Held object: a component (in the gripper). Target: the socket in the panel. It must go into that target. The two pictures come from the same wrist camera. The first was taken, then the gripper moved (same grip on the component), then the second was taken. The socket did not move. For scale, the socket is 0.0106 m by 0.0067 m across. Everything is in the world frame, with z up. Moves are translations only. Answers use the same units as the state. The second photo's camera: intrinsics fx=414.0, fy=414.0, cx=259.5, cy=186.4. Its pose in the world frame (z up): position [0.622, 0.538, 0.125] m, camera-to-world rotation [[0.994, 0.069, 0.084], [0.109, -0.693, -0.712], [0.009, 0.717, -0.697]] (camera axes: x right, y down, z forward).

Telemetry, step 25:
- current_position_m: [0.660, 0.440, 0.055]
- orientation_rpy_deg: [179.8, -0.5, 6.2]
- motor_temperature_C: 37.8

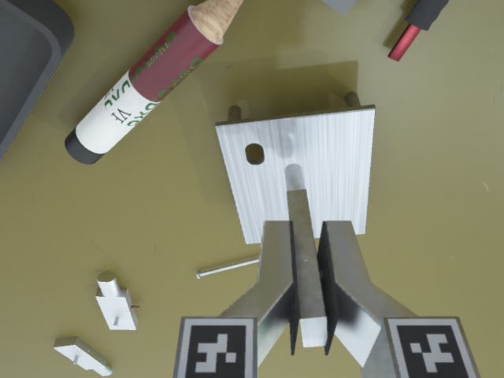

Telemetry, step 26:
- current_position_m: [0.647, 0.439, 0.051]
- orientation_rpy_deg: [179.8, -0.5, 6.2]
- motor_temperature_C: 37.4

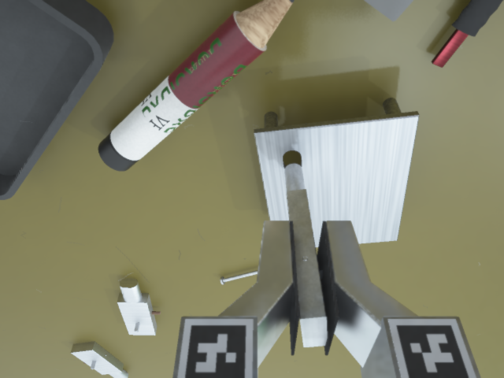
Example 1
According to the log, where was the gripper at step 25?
[0.660, 0.440, 0.055]
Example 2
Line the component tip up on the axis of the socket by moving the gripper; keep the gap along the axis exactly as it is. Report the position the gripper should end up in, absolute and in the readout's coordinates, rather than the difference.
[0.647, 0.441, 0.051]
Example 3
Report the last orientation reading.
[179.8, -0.5, 6.2]
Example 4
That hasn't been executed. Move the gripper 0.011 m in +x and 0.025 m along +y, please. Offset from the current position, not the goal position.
[0.011, 0.025, 0.000]
